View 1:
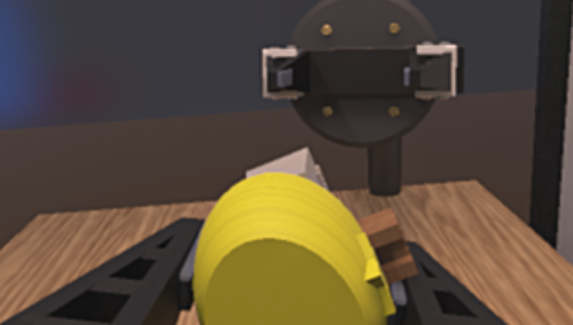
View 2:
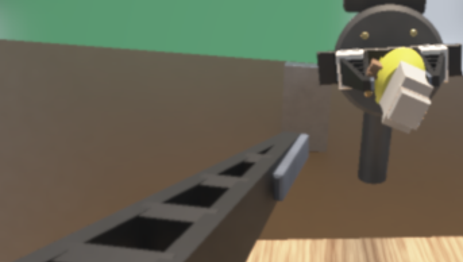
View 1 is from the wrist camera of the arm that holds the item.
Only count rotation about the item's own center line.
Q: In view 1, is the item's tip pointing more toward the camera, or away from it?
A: away
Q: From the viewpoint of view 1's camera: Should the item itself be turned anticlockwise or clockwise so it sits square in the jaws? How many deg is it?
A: clockwise, 28°
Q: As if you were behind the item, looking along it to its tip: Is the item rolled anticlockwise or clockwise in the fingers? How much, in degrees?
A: anticlockwise, 28°
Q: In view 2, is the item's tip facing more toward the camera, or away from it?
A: toward
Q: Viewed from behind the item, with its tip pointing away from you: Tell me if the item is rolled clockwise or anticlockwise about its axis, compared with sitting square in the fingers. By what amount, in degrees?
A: anticlockwise, 28°
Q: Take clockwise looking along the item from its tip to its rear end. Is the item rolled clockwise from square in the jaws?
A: yes
